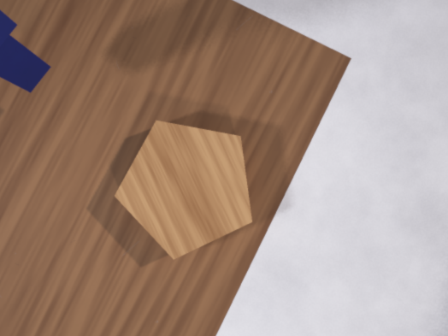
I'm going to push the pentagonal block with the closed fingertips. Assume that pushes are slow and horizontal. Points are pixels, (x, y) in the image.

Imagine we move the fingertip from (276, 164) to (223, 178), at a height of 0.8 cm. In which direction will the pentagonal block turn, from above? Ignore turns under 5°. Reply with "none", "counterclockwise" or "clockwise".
none
